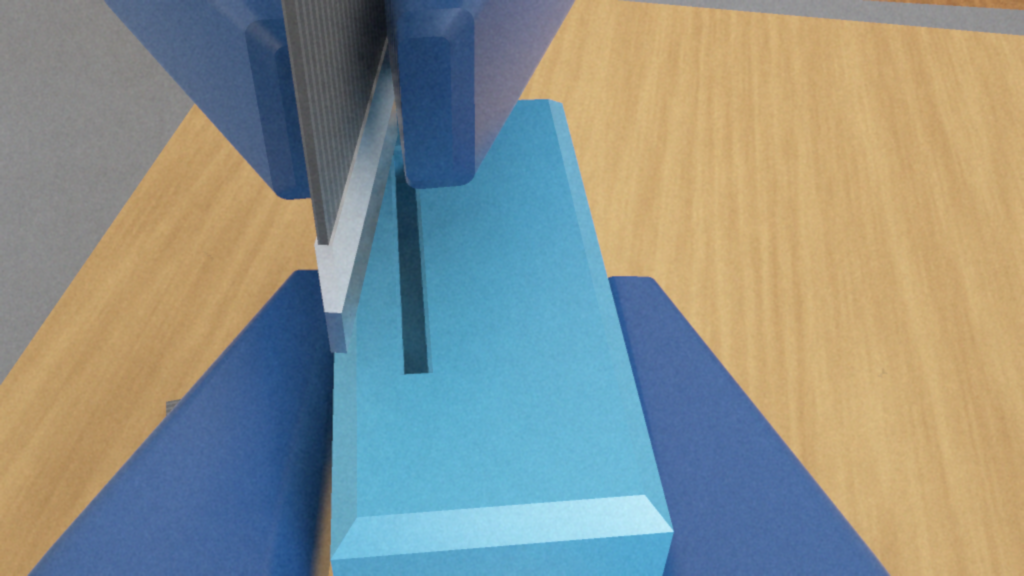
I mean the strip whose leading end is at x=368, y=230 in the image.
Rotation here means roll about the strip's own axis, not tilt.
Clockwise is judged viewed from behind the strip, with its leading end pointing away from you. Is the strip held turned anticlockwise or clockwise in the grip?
clockwise
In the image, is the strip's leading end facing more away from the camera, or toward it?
away
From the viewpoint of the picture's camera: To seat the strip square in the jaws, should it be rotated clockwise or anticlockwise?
anticlockwise
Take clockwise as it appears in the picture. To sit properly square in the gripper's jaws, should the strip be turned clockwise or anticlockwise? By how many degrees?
12.4° anticlockwise
